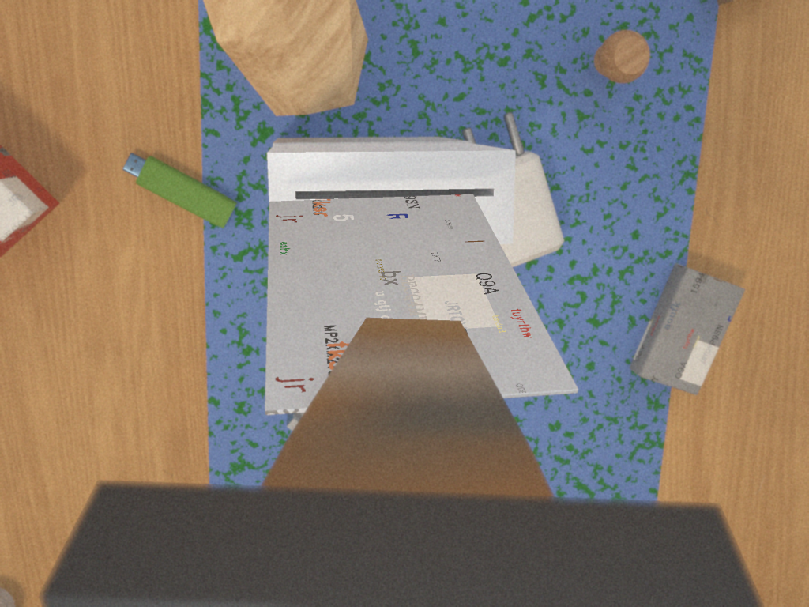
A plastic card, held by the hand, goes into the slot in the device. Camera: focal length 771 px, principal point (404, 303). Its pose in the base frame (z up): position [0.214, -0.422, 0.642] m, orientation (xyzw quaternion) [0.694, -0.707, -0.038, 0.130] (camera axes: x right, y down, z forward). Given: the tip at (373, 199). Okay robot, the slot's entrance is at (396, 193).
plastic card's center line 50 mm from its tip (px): (397, 295)
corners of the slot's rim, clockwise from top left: (296, 191), (493, 188), (493, 196), (296, 199)
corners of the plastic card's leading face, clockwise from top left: (274, 200), (467, 194), (467, 197), (275, 204)
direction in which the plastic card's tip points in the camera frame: [-0.14, -0.52, 0.84]
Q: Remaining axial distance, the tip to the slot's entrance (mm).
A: Hard to tell when looking along the axis: probably 2 to 24 mm. A look from the side would help.
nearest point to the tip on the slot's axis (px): (400, 197)
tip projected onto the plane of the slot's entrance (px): (369, 195)
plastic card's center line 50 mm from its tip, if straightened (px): (395, 224)
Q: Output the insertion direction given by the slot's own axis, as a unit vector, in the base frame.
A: [0.00, 0.00, -1.00]
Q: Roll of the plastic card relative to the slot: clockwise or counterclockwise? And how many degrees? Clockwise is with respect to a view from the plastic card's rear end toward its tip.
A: counterclockwise, 1°
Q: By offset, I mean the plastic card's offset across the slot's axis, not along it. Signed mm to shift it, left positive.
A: -7.3 mm
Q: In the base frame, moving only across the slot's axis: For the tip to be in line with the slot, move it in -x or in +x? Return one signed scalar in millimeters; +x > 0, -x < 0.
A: 0.3
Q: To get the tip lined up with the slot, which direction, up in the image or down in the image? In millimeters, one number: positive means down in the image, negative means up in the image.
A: -0.4
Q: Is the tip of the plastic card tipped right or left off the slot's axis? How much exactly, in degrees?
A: left, 1°
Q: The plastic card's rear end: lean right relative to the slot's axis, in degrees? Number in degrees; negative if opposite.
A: 1
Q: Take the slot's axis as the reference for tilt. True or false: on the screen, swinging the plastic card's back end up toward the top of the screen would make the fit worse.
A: False
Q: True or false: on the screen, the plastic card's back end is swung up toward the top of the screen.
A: False
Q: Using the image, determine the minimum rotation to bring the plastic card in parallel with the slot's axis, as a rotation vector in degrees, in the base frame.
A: [-1, 18, 0]
